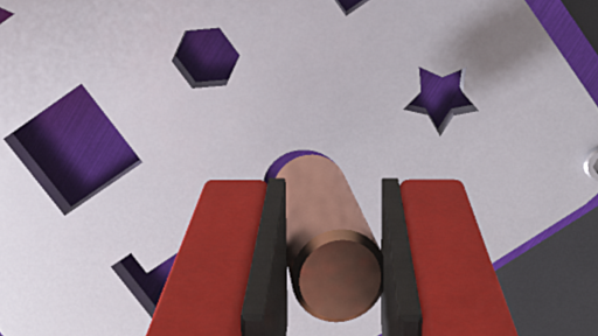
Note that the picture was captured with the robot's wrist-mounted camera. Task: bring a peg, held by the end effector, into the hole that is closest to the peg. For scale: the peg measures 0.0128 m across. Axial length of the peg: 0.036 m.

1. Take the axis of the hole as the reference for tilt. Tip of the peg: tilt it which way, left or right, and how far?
8° to the right
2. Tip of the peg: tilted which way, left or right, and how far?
8° to the left
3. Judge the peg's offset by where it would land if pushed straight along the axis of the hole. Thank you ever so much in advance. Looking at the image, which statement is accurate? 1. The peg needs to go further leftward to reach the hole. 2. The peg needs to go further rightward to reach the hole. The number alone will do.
1
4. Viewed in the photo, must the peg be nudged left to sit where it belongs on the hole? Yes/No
Yes
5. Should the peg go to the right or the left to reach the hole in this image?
The left
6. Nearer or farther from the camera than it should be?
nearer
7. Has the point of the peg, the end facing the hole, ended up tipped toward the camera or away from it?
Away from it
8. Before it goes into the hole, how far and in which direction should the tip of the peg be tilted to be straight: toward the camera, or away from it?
4° toward the camera
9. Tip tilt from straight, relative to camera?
4° away from the camera.
